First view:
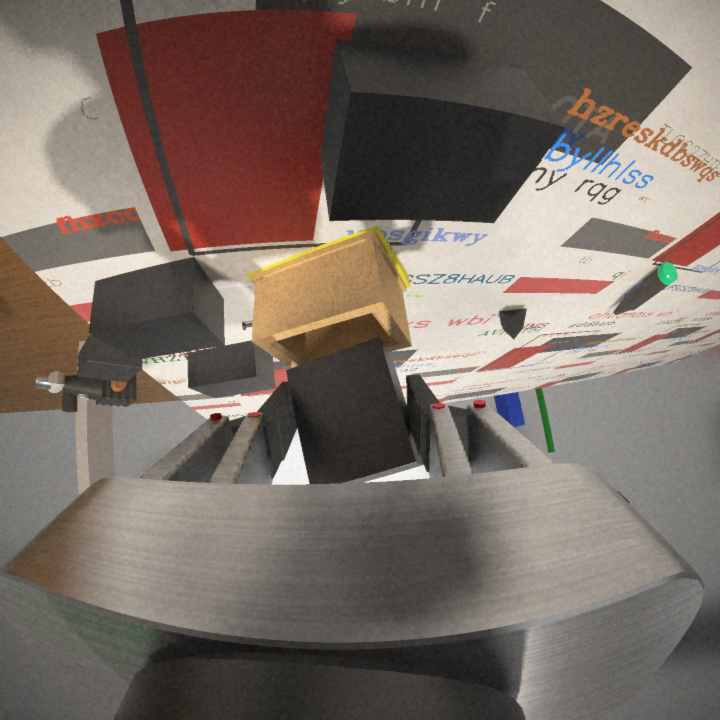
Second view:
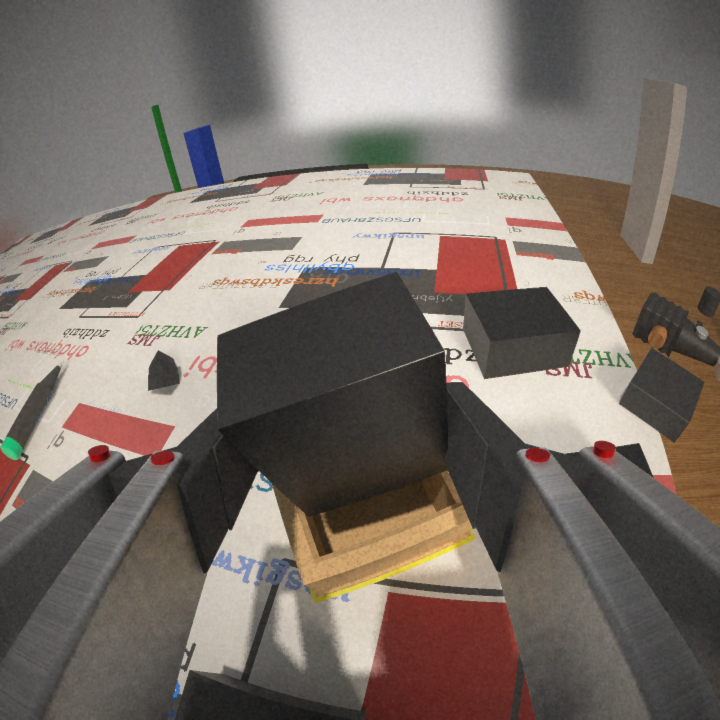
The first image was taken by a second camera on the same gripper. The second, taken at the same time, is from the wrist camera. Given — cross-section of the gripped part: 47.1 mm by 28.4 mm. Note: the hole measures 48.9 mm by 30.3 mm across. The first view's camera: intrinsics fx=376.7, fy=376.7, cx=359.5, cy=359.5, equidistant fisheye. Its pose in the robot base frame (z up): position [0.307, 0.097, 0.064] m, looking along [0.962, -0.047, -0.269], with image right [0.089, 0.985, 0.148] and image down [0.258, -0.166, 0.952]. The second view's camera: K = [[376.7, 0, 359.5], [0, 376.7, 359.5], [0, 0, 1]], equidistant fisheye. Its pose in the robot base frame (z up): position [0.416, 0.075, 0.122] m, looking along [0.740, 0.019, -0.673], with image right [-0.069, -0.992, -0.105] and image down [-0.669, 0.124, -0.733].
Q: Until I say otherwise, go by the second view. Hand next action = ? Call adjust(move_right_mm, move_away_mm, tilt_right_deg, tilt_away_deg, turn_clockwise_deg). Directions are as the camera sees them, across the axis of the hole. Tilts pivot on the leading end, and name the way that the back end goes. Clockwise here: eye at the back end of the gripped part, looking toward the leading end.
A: adjust(1.5, -9.7, 9, -3, -5)

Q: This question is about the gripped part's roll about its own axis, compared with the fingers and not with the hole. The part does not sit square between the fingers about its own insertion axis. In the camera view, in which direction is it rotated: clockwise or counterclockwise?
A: Counterclockwise

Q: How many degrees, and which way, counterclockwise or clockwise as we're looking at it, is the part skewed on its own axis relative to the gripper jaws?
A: 14 degrees counterclockwise
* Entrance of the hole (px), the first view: (334, 343)
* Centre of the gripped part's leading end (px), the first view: (340, 363)
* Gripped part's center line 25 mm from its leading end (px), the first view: (353, 410)
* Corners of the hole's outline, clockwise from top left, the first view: (274, 344), (371, 315), (393, 343), (305, 366)
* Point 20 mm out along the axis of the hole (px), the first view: (337, 382)
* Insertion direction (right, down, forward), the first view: [-0.08, -0.90, 0.42]
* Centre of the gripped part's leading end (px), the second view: (366, 458)
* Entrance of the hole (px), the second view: (372, 490)
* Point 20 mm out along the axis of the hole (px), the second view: (372, 468)
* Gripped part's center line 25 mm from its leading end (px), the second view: (349, 420)
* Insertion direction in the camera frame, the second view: [0.04, 0.62, 0.79]
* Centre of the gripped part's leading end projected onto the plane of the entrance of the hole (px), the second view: (367, 464)
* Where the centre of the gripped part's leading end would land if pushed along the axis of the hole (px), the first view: (340, 352)

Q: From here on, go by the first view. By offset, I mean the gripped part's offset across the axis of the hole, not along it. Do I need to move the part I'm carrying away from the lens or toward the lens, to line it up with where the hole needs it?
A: I need to move it toward the lens.

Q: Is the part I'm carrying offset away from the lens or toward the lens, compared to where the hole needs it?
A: It's offset away from the lens.
